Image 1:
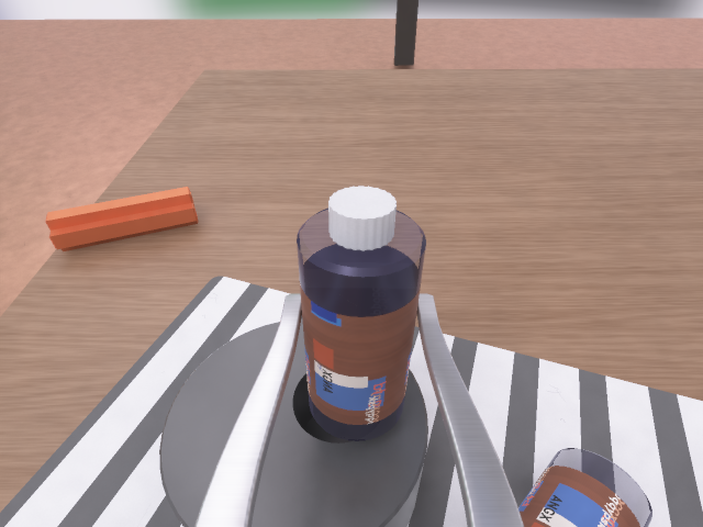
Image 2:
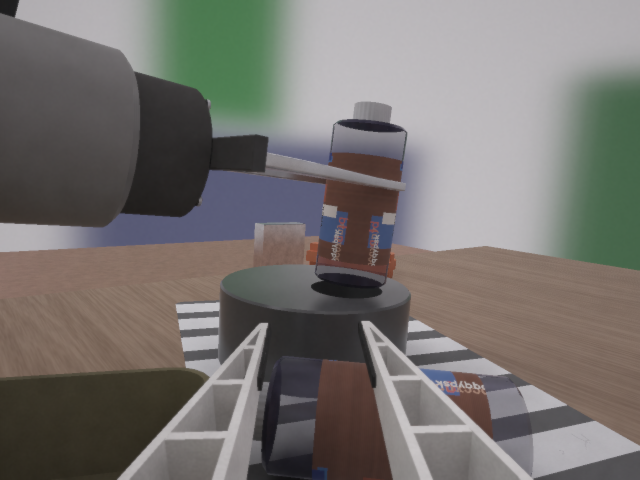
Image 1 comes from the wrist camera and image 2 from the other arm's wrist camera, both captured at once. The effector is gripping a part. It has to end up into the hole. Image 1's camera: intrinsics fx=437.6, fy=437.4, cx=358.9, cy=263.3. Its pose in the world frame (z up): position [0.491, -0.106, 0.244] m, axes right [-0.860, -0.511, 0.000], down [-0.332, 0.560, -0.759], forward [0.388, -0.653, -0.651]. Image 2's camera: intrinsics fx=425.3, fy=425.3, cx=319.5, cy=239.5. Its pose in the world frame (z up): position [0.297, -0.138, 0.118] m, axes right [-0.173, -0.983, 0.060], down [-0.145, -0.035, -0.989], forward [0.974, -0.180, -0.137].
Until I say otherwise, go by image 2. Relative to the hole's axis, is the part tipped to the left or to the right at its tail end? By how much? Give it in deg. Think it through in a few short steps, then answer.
Lower end at [349, 280]
50 mm back along its center line: [360, 201]
If it were straight, that would be at [355, 201]
The difference has a component of 5.0 px to the right
At about 1.62 px/mm, that's 5.0 / 1.62 = 3.1 mm
Its tail end leans asin(3.1 / 50) = 4° that way, so its lower end points to the left
Final answer: Right, 4°
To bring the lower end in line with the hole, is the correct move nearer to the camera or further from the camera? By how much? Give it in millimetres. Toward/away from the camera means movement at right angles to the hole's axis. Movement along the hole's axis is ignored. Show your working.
Image 2: lower end at [349, 280], hole at [346, 288]
Image 1: lower end at [356, 399], hole at [339, 398]
Let g be the gap along the axis, d the offset away from image 2's camera, and s the offset to the right in image 2
s ≈ 1.8 mm
In image 2 it looks 5.4 mm out along the axis: 0.97 g + 0.24 d = 5.4
In image 1 it looks 8.0 mm across the axis (right is positive): -0.64 d + 0.77 s = 8.0
Solving: g = 8.1 mm, d = -10.3 mm
Final answer: Further, 10.3 mm
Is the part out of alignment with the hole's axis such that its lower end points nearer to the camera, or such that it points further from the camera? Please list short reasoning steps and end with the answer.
If it were straight, the part would be seen about 77° from end-on
It's seen about 79° from end-on
Its tail end leans 79 - 77 = 2° further from the camera, so its lower end points nearer to the camera
Final answer: Nearer
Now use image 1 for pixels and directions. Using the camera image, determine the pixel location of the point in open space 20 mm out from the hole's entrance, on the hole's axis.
[338, 374]
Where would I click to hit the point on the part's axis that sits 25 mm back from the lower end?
[357, 365]
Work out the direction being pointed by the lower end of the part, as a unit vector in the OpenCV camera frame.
[-0.02, 0.80, 0.60]
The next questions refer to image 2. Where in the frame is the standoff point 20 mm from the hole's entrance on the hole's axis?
[348, 258]
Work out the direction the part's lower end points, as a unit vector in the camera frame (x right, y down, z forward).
[-0.12, 0.99, 0.11]
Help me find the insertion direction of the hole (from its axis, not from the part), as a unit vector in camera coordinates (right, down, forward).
[-0.06, 0.99, 0.14]
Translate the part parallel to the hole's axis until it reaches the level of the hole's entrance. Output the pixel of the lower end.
[348, 292]
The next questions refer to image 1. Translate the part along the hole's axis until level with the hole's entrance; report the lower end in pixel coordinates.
[356, 409]
